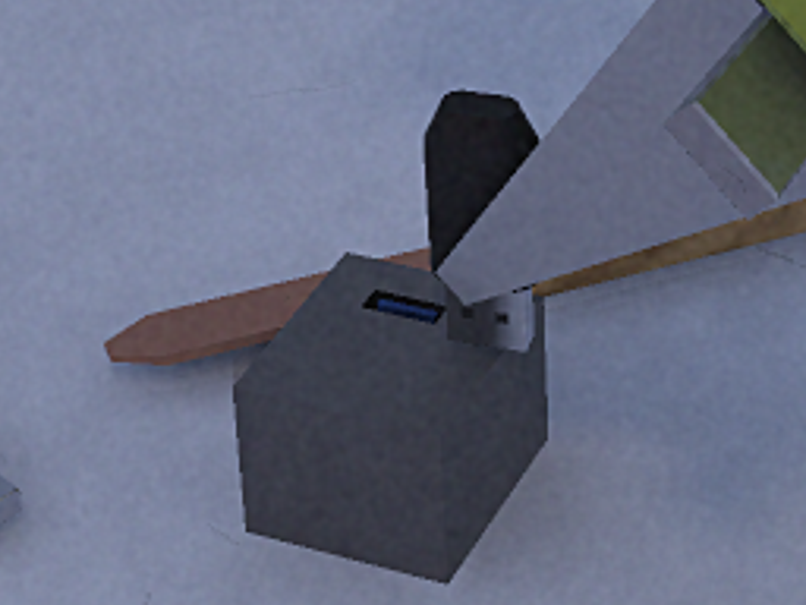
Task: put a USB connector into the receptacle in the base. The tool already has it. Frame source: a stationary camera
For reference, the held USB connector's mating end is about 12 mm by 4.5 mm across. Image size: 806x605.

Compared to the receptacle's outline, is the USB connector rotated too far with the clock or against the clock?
against

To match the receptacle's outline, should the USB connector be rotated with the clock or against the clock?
with

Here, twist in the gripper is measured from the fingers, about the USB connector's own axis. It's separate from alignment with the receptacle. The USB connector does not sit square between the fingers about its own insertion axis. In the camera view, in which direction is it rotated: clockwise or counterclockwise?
Counterclockwise

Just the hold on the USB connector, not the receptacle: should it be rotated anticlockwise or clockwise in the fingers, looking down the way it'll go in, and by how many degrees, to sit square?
Clockwise, 11°

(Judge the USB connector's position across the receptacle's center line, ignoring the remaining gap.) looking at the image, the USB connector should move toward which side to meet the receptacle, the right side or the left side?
the left side

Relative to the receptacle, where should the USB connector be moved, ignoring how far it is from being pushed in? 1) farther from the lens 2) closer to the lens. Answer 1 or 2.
1

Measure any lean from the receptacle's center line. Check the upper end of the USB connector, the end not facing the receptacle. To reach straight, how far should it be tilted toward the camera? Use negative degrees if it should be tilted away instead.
-2°

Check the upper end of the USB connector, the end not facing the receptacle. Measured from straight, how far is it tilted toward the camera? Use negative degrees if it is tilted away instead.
2°
